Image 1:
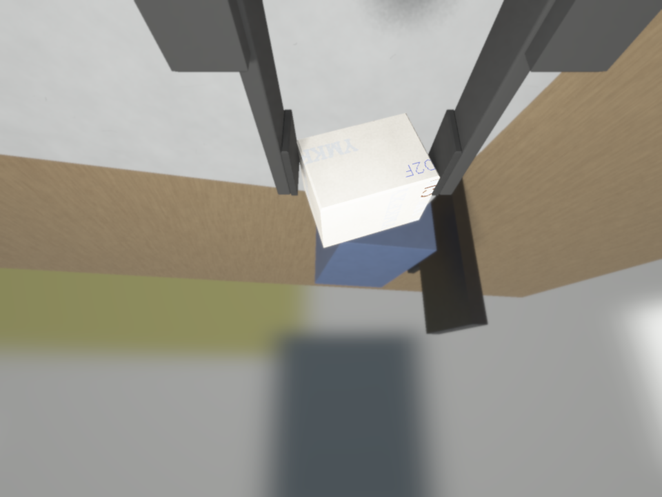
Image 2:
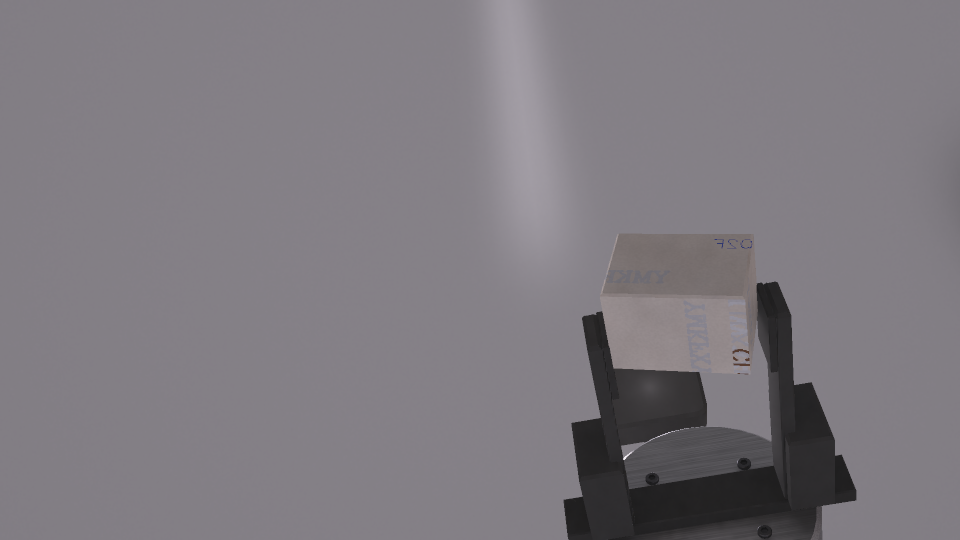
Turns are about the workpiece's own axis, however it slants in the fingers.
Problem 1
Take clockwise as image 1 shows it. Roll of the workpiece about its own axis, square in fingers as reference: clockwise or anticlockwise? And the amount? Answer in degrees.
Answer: 18 deg anticlockwise
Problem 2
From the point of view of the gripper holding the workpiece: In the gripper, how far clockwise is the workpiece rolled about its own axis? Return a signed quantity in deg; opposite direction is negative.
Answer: -18
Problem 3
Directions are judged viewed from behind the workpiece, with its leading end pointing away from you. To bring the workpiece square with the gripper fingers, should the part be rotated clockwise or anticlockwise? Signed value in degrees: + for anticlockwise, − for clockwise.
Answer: -18
